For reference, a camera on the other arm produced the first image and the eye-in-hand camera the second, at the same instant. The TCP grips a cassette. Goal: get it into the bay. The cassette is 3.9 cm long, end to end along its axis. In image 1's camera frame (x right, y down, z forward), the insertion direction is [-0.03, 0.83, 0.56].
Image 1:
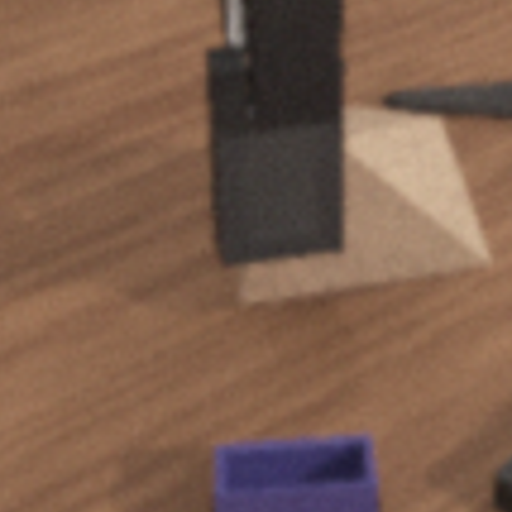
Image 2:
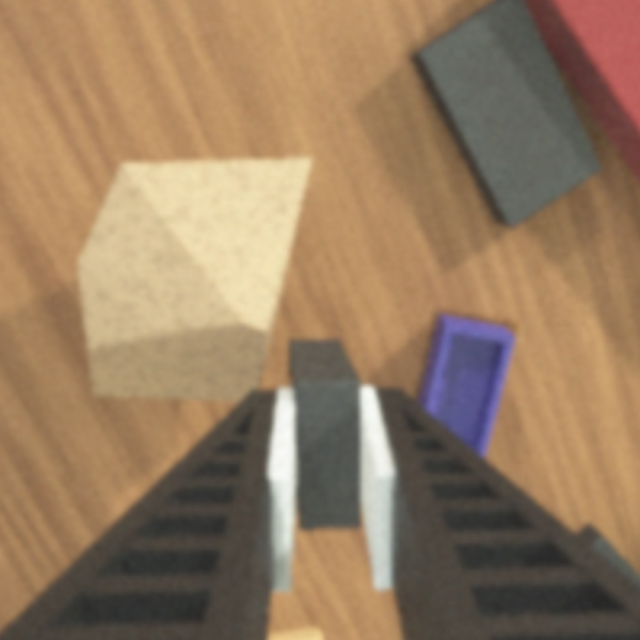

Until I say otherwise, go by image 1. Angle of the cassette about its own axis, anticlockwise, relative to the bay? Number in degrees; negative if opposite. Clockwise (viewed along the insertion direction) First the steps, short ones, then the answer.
Across its leading end, its midline runs from (221, 255) to (334, 240)
Matched to the bay, that would run from (219, 249) to (336, 247)
So it's rolled about 11° anticlockwise
Answer: 11

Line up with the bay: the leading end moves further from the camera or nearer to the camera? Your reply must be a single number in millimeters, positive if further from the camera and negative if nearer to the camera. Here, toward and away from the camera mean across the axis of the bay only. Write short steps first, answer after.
Image 1: leading end at (278, 248), bay at (295, 464)
Image 2: leading end at (314, 398), bay at (465, 394)
Let g be the gap along the axis, d the offset away from image 1's camera, and s the offset to the right in image 1
s ≈ -0.4 mm
In image 1 it looks 40.1 mm out along the axis: 0.79 g + 0.61 d = 40.1
In image 2 it looks -14.5 mm out along the axis: 0.3 g - 0.68 d - 0.68 s = -14.5
Solving: g = 25.4 mm, d = 32.9 mm
Answer: -32.9

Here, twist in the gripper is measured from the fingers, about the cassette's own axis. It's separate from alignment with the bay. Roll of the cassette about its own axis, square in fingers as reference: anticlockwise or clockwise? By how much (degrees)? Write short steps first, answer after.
Across its leading end, its midline runs from (221, 255) to (334, 240)
Square in the fingers, that would run from (220, 255) to (334, 241)
So it's rolled about 0°
Answer: 0 degrees

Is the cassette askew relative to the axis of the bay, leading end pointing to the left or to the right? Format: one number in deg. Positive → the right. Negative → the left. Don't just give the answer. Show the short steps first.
Leading end at (278, 248)
20 mm back along its center line: (276, 152)
If it were straight, that would be at (271, 150)
The difference has a component of 5.0 px to the right
At about 5.71 px/mm, that's 5.0 / 5.71 = 0.9 mm
Its rear end leans asin(0.9 / 20) = 3° that way, so its leading end points to the left
Answer: -3

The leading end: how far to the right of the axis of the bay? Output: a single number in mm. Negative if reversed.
-0.4

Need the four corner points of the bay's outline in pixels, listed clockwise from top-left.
(225, 450), (361, 440), (366, 479), (225, 490)

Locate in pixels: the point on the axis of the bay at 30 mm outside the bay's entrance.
(285, 322)

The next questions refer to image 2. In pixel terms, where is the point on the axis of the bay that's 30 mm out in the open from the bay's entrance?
(492, 435)

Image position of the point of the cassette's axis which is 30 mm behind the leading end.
(325, 441)

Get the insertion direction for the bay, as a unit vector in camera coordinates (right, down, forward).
[-0.04, -0.30, 0.95]

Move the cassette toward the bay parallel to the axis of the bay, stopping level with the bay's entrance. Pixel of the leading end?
(313, 367)

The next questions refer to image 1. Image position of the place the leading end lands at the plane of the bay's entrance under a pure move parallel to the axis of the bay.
(285, 360)
